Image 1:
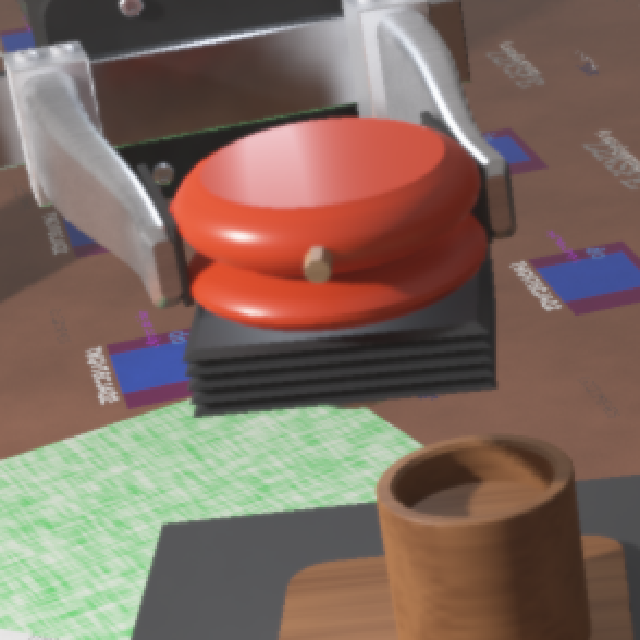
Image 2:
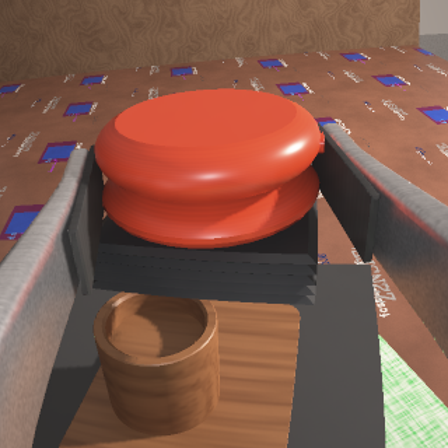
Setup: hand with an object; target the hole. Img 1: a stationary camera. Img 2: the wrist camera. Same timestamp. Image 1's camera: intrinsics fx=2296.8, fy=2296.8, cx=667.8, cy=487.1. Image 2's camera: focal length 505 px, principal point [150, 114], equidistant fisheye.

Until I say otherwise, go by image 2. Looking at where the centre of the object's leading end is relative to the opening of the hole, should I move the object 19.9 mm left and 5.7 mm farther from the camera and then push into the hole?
Not yet. Tilt the object's back end 2.2° closer to the camera, pivoting on its lower end. Then make that move, and slide it straight in.
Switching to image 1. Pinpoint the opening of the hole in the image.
[474, 476]
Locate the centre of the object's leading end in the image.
[357, 391]
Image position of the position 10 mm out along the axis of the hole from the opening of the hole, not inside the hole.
[468, 432]
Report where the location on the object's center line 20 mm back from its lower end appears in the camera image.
[344, 299]
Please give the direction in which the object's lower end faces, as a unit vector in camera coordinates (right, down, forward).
[0.07, 0.87, 0.49]
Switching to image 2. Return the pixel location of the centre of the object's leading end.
[215, 273]
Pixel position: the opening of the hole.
[154, 320]
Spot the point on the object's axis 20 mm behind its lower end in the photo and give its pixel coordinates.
[212, 213]
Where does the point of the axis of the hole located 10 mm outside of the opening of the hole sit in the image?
[151, 297]
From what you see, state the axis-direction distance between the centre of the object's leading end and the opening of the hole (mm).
21.6
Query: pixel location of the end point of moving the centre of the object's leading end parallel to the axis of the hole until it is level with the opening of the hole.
[217, 325]
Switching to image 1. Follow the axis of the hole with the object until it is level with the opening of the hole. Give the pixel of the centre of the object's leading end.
[373, 488]
